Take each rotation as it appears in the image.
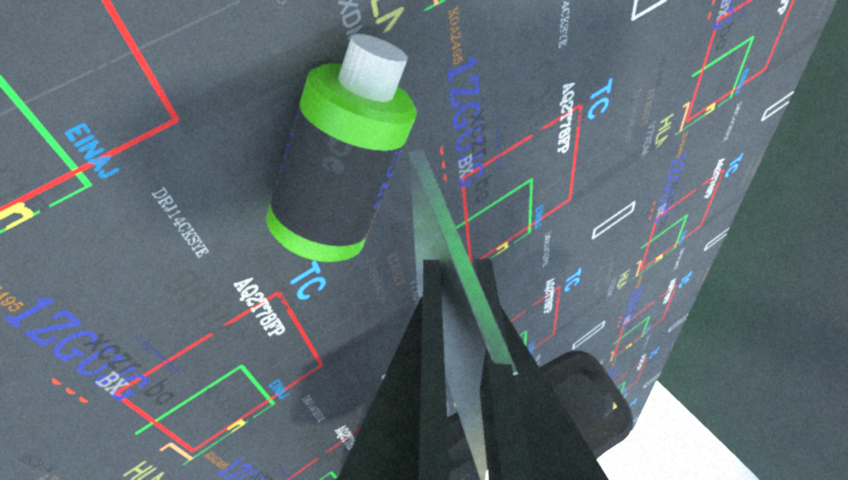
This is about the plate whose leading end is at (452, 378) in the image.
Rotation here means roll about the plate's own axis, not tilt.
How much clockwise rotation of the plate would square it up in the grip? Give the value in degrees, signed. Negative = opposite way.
15

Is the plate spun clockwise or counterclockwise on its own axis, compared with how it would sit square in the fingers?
Counterclockwise
